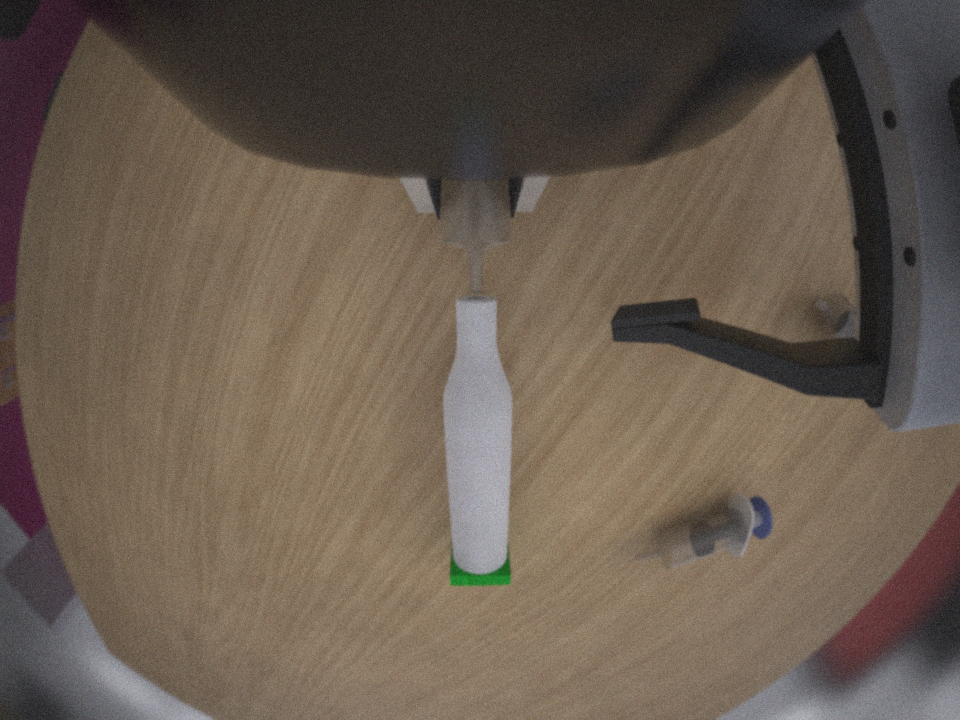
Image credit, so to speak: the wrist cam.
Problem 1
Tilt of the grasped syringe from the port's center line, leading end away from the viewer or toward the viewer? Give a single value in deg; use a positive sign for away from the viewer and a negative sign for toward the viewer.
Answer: 0

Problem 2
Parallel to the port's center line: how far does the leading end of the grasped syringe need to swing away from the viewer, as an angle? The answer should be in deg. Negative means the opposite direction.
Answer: 0

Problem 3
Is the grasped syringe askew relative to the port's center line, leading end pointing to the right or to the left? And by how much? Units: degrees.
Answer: 0°

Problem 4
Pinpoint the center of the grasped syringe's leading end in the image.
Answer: [476, 291]

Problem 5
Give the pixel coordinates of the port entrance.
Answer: [476, 298]

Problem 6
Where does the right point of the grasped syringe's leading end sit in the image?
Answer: [482, 291]

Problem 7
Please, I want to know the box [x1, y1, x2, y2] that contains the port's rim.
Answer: [467, 296, 485, 299]

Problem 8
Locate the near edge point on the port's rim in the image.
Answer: [476, 299]

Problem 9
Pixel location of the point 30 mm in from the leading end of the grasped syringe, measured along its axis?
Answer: [475, 192]

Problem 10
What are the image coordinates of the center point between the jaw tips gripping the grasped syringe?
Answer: [475, 196]

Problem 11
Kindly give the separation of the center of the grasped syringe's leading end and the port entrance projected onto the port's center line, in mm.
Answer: 2.0 mm

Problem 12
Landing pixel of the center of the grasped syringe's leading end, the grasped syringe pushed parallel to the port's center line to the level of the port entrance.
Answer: [476, 298]
